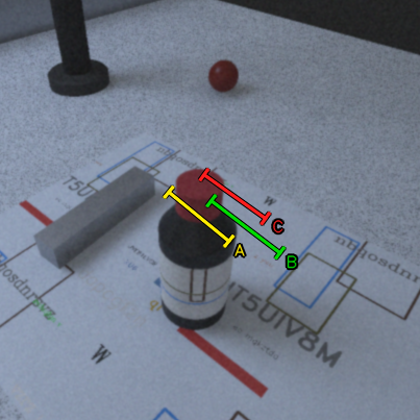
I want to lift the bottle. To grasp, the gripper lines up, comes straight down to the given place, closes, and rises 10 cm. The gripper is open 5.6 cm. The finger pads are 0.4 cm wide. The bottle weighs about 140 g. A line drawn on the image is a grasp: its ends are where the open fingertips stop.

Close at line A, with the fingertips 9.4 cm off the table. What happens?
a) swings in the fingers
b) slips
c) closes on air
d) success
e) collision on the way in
d
